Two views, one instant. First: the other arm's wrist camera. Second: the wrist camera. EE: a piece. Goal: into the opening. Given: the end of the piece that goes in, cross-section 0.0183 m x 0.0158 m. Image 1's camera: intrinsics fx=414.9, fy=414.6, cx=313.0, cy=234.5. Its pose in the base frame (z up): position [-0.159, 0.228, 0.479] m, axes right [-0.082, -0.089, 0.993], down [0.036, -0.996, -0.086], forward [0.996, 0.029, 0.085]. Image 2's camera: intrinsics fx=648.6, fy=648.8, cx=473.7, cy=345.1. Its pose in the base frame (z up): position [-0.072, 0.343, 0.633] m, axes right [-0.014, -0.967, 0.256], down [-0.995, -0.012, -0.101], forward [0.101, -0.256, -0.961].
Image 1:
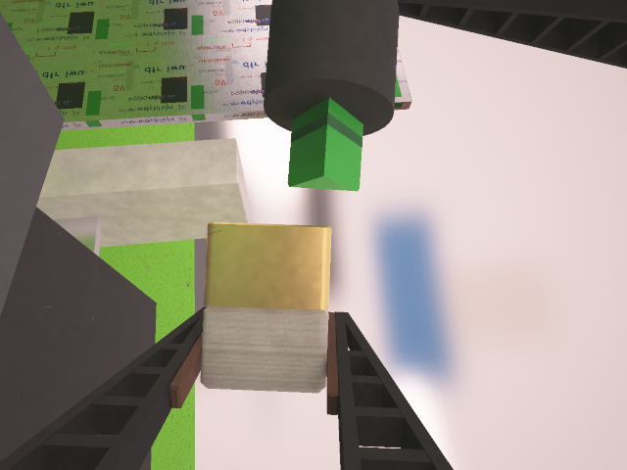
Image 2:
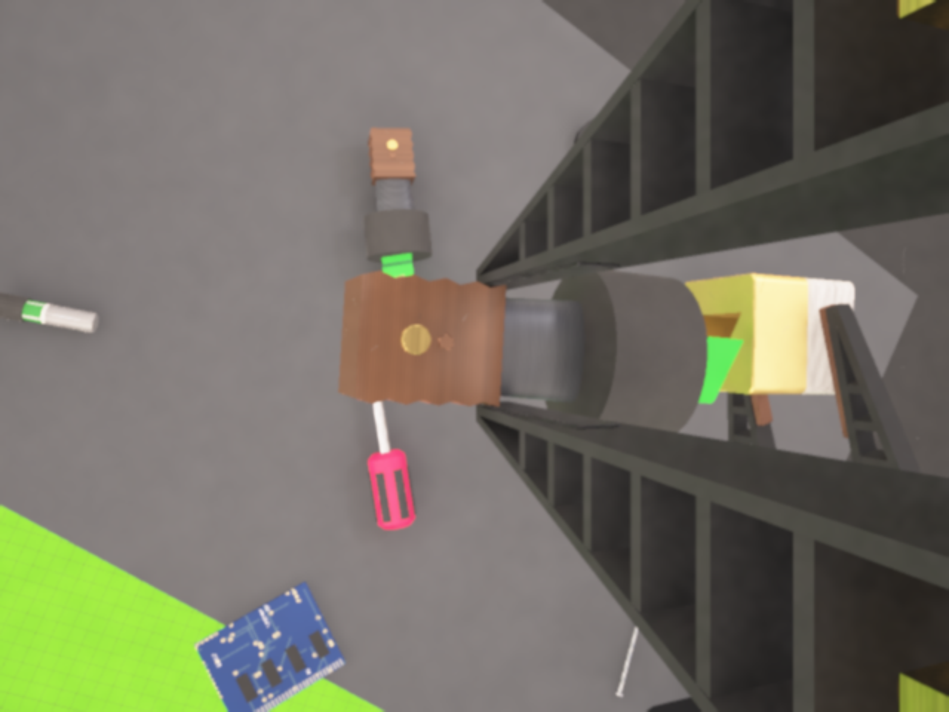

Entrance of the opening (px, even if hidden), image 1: (276,227)
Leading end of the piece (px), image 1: (323,185)
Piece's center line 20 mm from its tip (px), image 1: (328,104)
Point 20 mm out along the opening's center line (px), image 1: (279,150)
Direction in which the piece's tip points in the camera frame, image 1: [-0.07, 0.99, -0.08]
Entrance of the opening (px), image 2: (714,334)
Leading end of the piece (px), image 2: (715,361)
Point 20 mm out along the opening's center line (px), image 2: (654,331)
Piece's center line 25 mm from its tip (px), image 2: (634,355)
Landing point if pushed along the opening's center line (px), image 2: (747,361)
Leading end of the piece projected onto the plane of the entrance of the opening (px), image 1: (322,227)
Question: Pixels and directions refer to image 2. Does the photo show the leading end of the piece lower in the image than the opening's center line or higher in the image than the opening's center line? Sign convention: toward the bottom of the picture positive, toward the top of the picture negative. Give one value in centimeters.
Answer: 0.70
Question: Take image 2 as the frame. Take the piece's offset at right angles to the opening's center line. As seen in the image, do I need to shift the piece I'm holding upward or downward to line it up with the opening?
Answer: upward
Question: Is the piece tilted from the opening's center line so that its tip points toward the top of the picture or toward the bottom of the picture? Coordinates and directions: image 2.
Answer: Down
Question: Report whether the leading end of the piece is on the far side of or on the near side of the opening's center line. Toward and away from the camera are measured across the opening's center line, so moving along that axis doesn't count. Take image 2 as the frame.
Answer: Near side
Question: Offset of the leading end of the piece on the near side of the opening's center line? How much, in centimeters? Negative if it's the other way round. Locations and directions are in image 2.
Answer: 1.20
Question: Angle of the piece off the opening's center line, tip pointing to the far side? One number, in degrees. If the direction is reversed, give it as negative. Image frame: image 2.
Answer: 2
